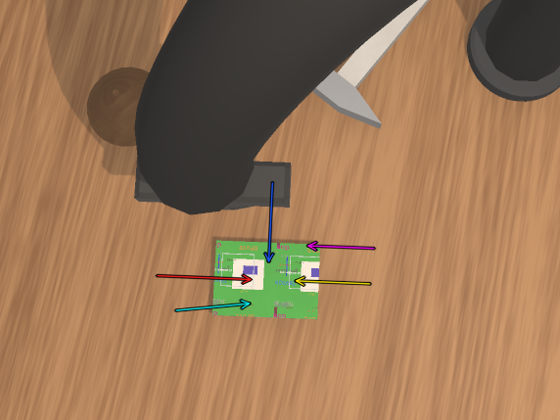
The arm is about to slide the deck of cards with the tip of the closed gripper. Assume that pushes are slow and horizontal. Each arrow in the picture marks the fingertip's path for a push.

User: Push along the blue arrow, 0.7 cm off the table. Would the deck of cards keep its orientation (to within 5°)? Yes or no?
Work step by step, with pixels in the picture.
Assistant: The push goes from [272, 182] to [268, 261].
In the picture, it goes mostly down.
The center of mass is at [267, 280].
The push's line passes through the center of mass.
Pushing down, through the center of mass, slides it with almost no turn.
Answer: Yes
